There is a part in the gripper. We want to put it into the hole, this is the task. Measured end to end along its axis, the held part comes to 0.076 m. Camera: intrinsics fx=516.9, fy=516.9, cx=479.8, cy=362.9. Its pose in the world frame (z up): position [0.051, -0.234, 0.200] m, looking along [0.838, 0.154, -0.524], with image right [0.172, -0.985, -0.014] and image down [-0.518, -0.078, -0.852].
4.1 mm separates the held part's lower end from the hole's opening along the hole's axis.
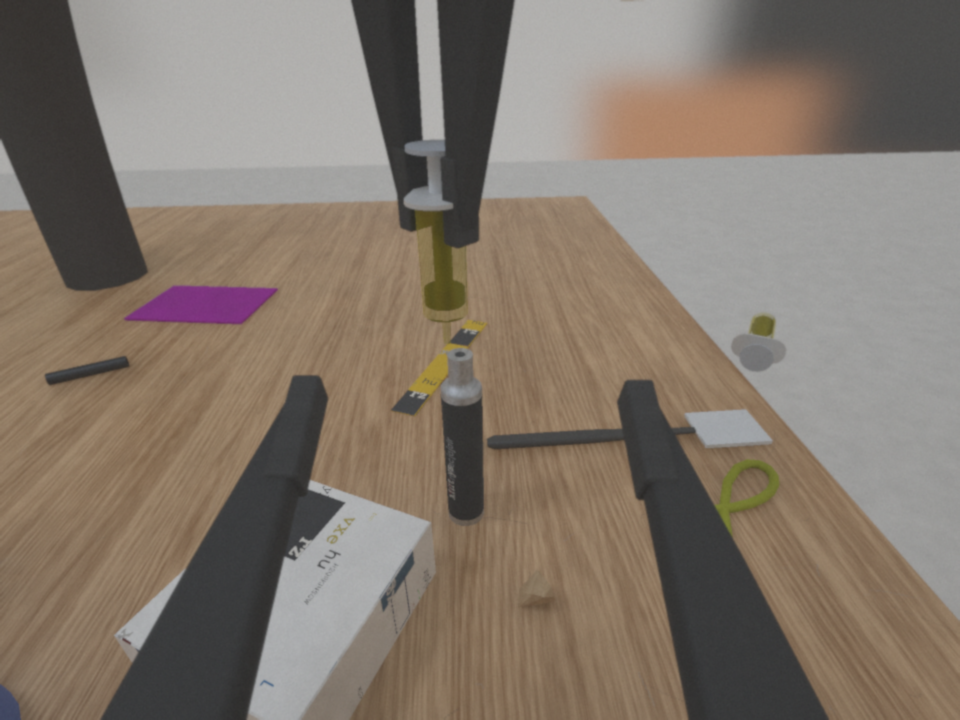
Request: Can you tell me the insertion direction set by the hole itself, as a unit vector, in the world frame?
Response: [0.00, 0.00, -1.00]
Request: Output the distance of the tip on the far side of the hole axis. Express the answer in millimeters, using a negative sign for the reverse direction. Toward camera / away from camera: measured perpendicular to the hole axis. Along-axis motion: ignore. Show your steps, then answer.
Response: Tip at (447, 342), hole at (459, 354)
Gap along the axis ≈ 4.1 mm
Pushed straight in, it lands at (447, 351)
Its miss has a component of 3.6 px to the far side
Scale that way ≈ 1.23 px/mm
Offset = 3.6 / 1.23 = 2.9 mm
Answer: 2.9
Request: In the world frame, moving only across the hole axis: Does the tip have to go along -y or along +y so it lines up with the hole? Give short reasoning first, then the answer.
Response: Move right ≈ 5.0 mm, along [0.24, -0.97, 0.00]
Move to the far side ≈ -3.0 mm, along [0.97, 0.24, 0.00]
y: 5.0 × -0.97 + -3.0 × 0.24 = -5.6 mm
Answer: -y
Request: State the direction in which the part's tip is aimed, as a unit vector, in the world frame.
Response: [0.02, 0.01, -1.00]
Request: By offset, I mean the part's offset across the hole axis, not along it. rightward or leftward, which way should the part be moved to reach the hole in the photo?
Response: rightward
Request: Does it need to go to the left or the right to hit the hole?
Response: right
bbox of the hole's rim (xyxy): [454, 351, 465, 357]
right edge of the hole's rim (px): (465, 354)
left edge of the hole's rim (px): (454, 354)
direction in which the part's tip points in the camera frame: [0.01, 0.84, 0.54]
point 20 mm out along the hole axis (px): (458, 310)
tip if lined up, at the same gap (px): (459, 345)
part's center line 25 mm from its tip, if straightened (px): (444, 285)
